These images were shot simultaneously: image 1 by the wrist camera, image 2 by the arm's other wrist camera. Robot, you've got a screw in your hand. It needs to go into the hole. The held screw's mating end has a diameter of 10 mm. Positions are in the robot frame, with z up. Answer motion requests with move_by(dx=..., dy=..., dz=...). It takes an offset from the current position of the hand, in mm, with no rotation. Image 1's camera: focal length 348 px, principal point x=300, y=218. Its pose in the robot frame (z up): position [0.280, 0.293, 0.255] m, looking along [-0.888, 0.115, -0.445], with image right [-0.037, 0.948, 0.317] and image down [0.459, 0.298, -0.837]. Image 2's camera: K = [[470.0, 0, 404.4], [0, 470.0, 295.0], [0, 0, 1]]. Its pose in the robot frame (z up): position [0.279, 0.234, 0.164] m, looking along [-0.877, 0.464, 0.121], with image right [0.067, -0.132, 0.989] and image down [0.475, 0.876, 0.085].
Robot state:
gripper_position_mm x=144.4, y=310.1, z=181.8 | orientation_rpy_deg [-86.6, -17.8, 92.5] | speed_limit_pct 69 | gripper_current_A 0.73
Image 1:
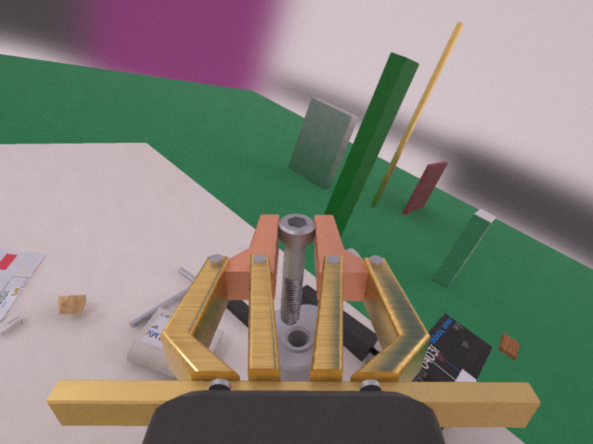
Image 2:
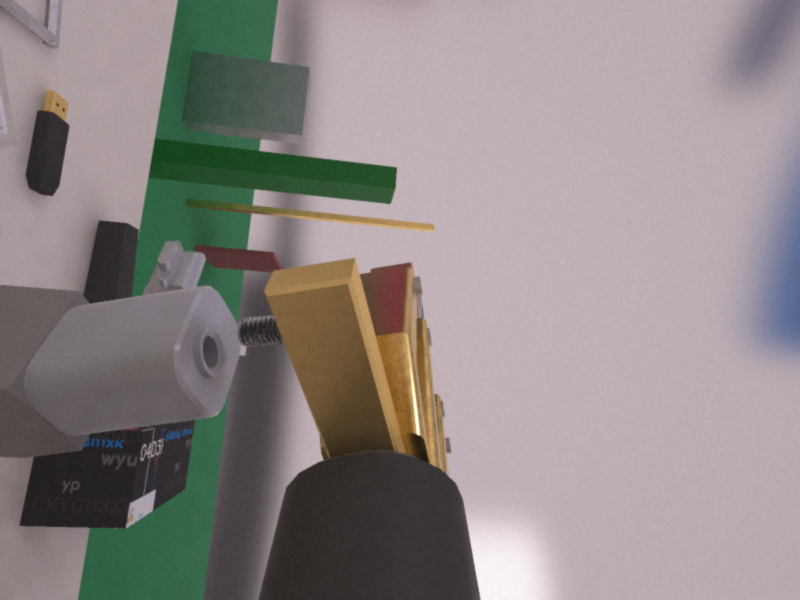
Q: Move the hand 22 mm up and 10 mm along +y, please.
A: move_by(dx=0.0, dy=10.0, dz=22.0)
